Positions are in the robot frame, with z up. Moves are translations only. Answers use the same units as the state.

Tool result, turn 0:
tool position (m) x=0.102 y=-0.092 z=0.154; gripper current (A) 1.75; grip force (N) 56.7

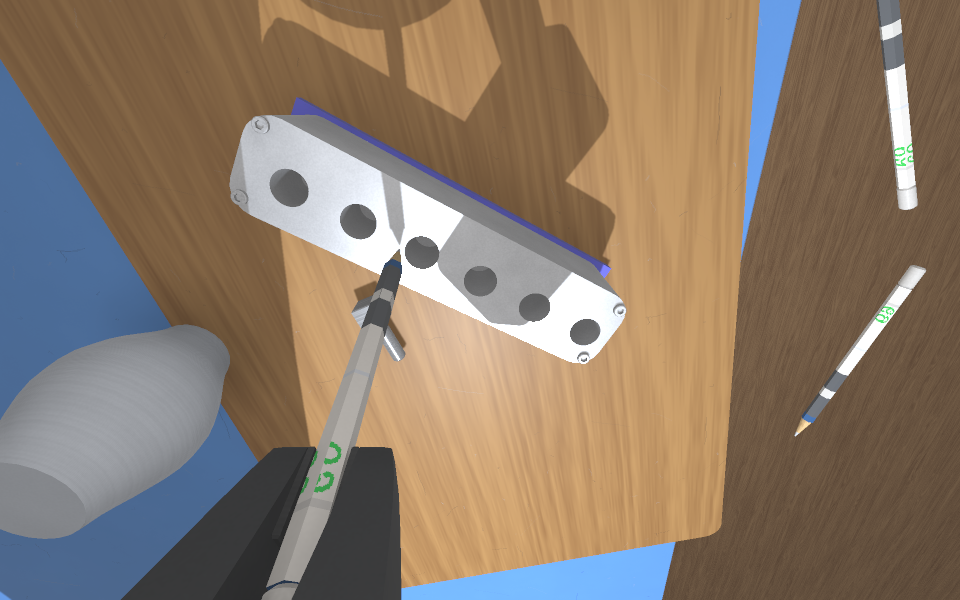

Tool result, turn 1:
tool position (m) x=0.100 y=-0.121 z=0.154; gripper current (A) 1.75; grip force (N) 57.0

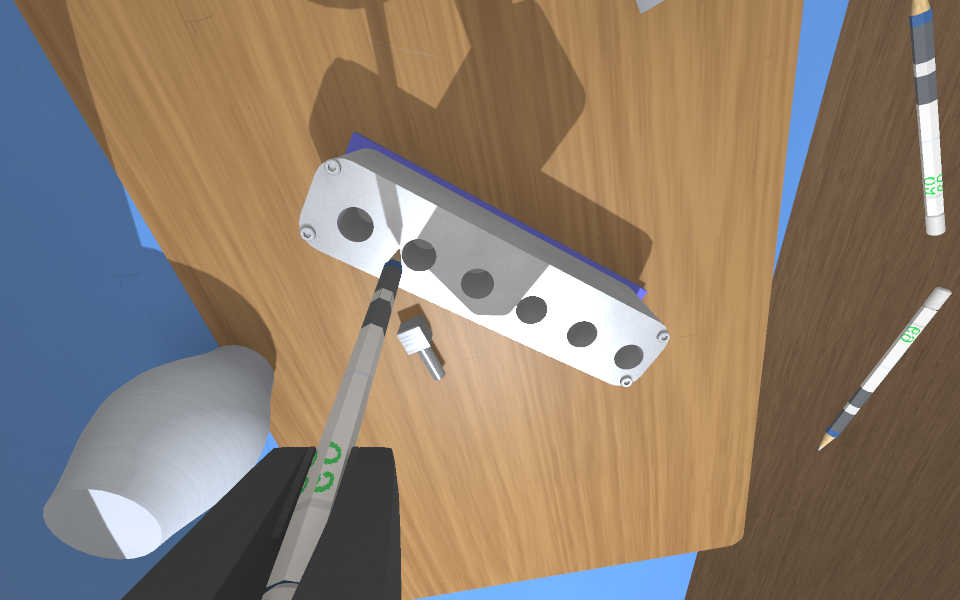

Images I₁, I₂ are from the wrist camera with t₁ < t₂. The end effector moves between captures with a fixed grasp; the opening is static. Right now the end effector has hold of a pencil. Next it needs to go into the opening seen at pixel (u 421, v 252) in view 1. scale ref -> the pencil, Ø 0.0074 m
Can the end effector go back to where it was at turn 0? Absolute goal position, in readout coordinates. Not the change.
x=0.102 y=-0.092 z=0.154

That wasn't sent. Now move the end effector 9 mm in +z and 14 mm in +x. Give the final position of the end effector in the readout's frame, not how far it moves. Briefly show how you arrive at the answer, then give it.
Now at x=0.100 y=-0.121 z=0.154
Move by x=0.014 y=0.000 z=0.009
x: 0.100 + 0.014 = 0.114
y: -0.121 + 0.000 = -0.121
z: 0.154 + 0.009 = 0.163
=> x=0.114 y=-0.121 z=0.163

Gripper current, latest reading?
1.75 A
